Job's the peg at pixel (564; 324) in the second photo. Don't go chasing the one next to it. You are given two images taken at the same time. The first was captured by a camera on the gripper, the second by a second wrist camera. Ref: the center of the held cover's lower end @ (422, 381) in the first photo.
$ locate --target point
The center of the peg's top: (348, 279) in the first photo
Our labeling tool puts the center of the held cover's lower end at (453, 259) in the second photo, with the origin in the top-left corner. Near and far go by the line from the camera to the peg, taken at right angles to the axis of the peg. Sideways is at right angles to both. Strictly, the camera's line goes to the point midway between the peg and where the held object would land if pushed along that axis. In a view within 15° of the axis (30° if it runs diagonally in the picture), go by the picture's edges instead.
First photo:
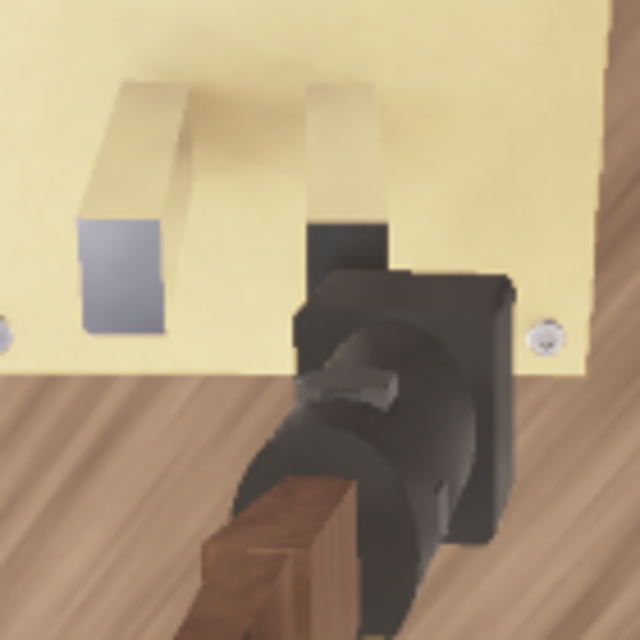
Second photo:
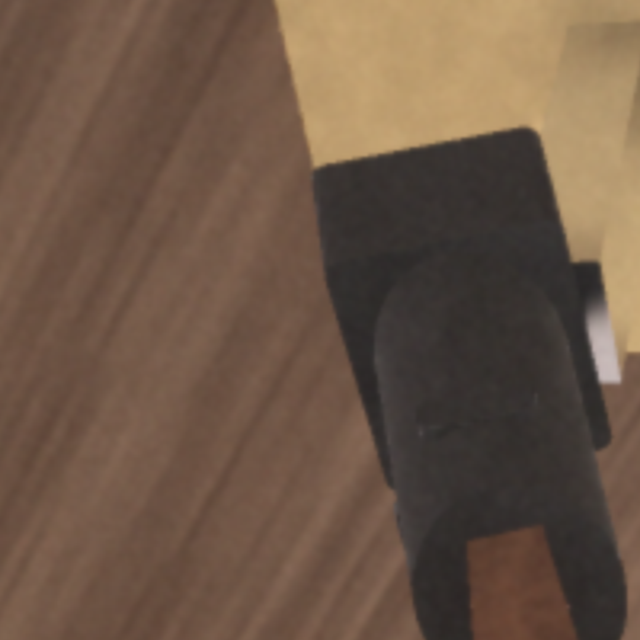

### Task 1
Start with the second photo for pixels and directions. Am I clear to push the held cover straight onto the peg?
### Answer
No. Swing the held cover's tail end 14° to the left, pivoting on its leading end. Turn it 2° clockwise, as seen from its tail end. Shift the held cover 10 mm to the right and 5 mm further from the camera. Then slide it straight on.
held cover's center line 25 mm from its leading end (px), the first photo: (372, 466)
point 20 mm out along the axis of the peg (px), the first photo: (352, 359)
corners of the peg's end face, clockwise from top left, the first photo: (306, 220), (389, 221), (388, 336), (307, 335)
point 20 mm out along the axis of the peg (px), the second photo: (537, 448)
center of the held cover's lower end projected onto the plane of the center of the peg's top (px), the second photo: (460, 236)
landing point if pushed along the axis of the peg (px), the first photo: (420, 365)
